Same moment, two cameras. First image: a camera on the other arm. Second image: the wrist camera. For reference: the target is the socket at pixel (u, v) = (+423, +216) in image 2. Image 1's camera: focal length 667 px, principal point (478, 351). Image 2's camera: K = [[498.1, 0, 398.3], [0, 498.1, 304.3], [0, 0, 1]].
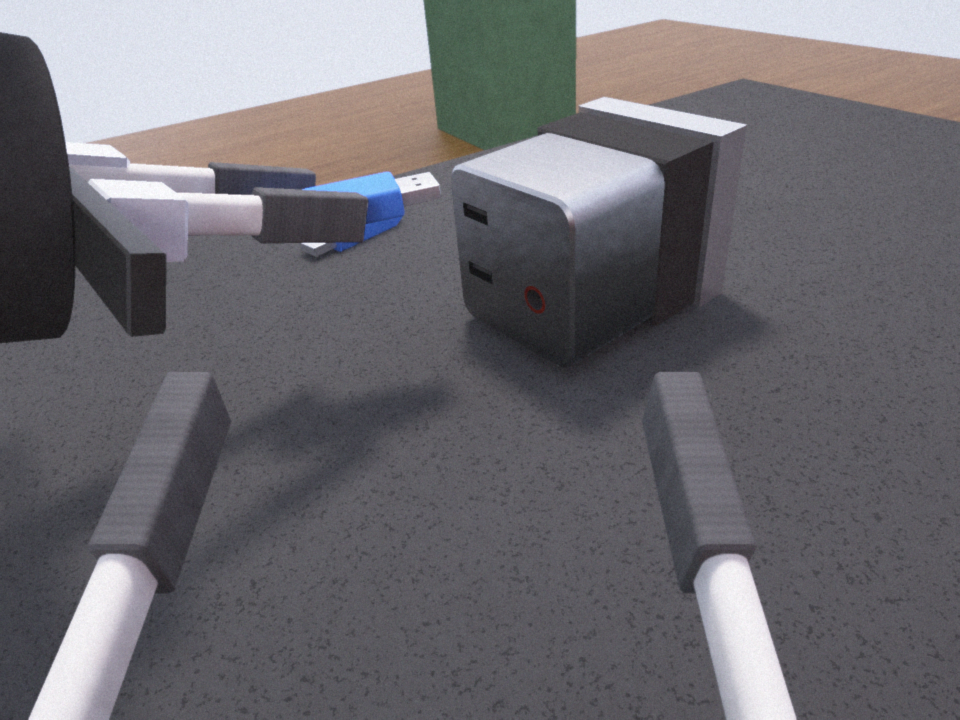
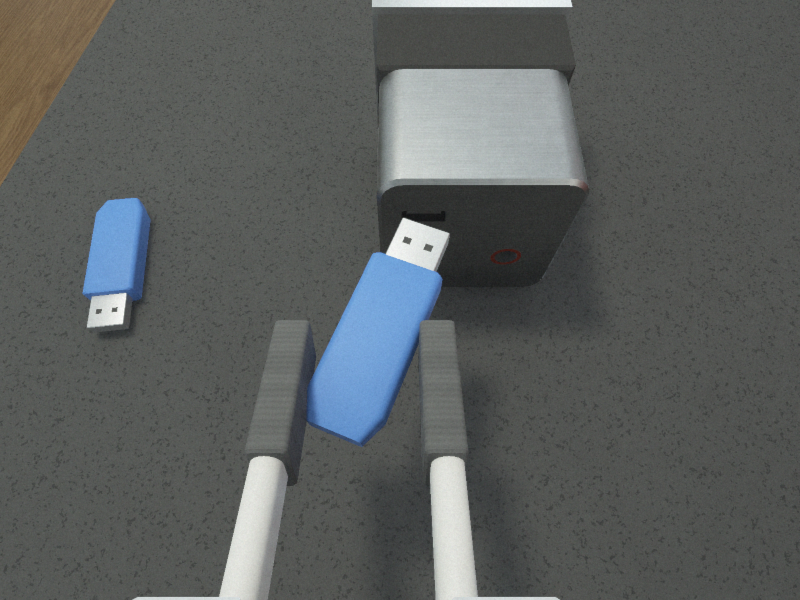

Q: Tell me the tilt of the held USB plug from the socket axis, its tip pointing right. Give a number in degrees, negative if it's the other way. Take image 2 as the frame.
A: 22
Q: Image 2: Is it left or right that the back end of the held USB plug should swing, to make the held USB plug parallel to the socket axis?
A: right
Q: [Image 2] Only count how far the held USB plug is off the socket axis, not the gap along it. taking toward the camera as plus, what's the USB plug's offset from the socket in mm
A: +13.9 mm
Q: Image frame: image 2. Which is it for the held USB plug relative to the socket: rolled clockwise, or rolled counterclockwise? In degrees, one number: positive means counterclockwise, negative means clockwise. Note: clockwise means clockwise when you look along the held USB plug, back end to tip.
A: 0
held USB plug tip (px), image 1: (435, 185)
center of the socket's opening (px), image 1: (475, 213)
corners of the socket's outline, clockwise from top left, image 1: (462, 201), (486, 211), (488, 225), (464, 215)
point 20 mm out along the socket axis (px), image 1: (425, 234)
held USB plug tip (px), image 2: (425, 230)
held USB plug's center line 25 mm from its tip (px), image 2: (386, 318)
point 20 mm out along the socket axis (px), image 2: (425, 279)
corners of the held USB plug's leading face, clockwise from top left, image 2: (402, 217), (450, 232), (448, 242), (402, 227)
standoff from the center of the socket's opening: 13.9 mm
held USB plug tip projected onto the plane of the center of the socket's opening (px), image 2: (424, 184)
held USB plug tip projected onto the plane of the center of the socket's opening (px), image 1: (470, 172)
